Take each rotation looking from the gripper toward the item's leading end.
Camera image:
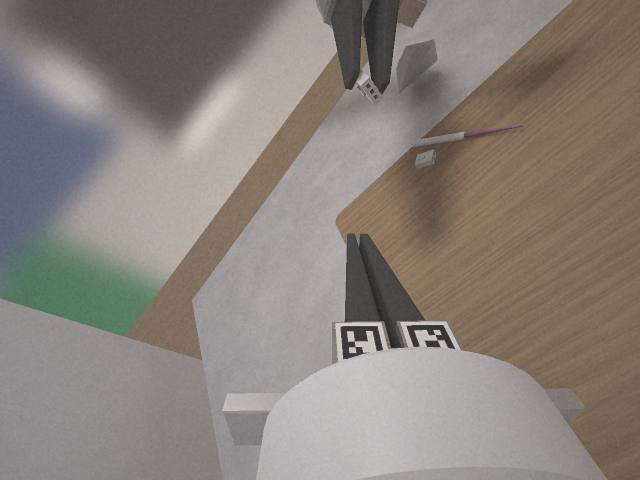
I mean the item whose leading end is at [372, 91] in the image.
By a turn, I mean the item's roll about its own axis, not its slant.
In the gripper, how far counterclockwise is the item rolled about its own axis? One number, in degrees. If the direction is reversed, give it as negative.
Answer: 31

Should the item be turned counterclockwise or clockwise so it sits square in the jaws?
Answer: clockwise
